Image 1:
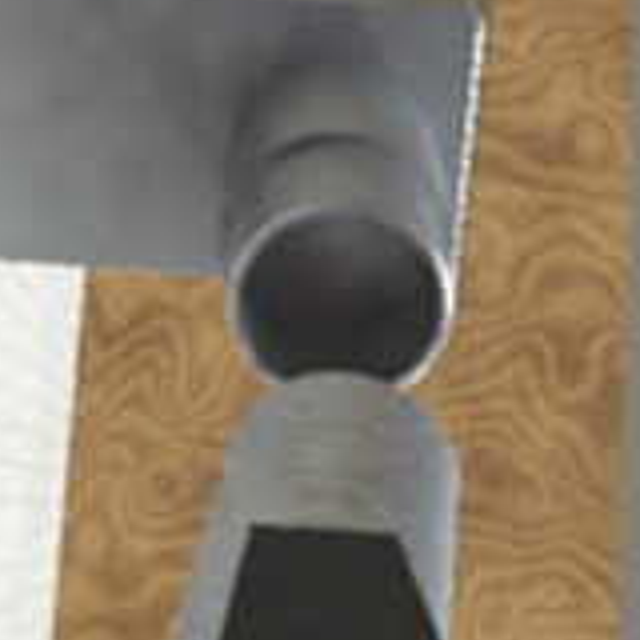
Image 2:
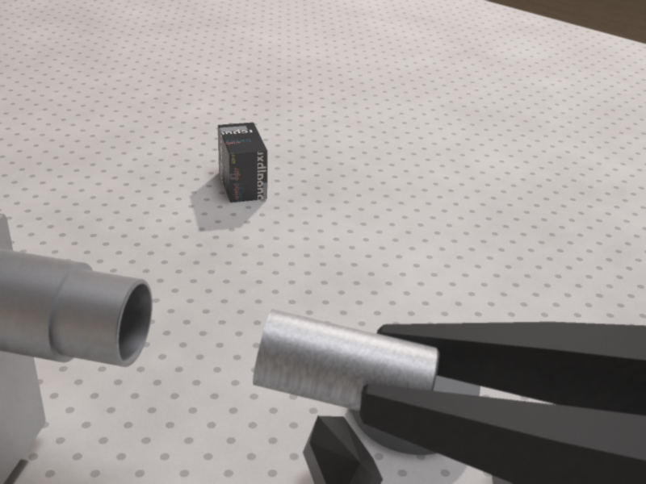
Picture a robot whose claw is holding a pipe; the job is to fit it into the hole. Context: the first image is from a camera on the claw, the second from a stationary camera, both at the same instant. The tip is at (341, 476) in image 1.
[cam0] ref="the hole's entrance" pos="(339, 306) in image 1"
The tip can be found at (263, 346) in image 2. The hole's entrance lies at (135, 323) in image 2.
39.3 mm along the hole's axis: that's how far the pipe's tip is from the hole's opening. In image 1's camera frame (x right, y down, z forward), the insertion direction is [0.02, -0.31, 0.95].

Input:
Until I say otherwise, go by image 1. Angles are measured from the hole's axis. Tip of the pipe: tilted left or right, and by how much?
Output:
Right by 7°

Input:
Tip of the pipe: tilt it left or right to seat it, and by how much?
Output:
Left by 7°
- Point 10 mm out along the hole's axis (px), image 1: (341, 343)
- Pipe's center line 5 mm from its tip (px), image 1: (336, 504)
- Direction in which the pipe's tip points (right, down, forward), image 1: [0.14, -0.33, 0.93]
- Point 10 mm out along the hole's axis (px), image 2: (167, 328)
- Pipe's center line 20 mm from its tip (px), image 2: (329, 363)
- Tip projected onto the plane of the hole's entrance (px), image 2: (136, 324)
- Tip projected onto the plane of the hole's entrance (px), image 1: (332, 309)
